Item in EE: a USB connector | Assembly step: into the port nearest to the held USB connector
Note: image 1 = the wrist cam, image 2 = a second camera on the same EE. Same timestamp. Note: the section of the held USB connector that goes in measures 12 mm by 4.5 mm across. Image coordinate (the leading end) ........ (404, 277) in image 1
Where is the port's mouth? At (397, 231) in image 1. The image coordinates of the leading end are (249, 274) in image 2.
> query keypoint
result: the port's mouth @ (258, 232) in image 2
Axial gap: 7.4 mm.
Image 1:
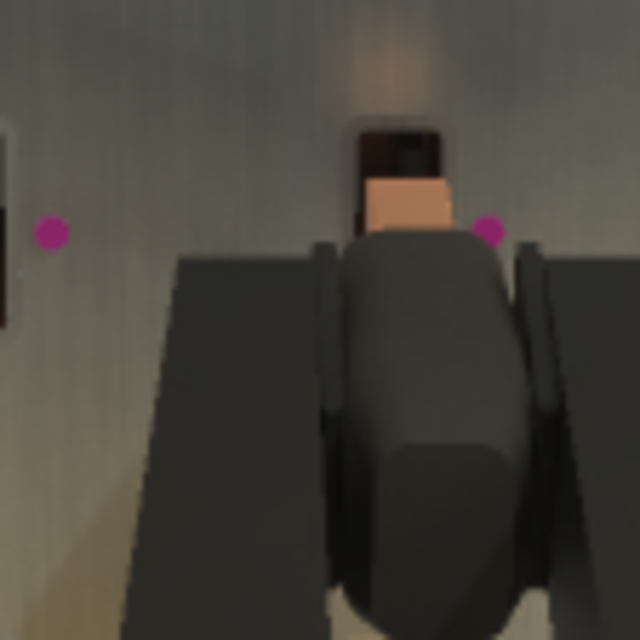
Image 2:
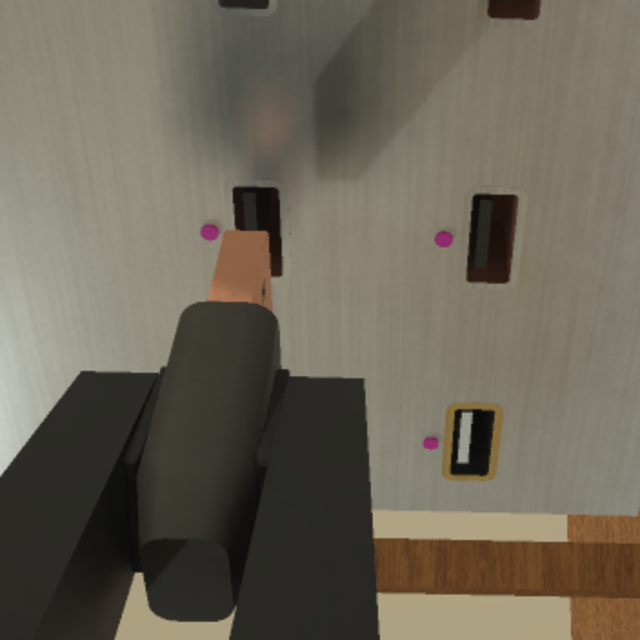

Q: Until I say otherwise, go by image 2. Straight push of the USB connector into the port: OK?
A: Yes. It's lined up and straight, so push it straight in.
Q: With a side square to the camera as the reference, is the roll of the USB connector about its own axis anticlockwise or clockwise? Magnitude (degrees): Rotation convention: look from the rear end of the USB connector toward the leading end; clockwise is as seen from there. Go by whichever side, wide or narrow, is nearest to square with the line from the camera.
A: Anticlockwise, 12°
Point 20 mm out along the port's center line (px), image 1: (416, 355)
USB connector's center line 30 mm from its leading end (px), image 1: (435, 488)
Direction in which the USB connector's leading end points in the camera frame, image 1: [0.00, -0.38, 0.92]
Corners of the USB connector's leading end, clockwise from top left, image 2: (224, 228), (268, 229), (273, 317), (231, 316)
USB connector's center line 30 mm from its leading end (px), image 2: (202, 509)
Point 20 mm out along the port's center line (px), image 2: (232, 360)
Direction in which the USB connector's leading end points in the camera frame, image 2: [-0.01, -0.58, 0.81]
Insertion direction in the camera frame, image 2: [-0.01, -0.58, 0.81]
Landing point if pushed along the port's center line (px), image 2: (258, 231)
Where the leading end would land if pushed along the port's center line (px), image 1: (397, 234)
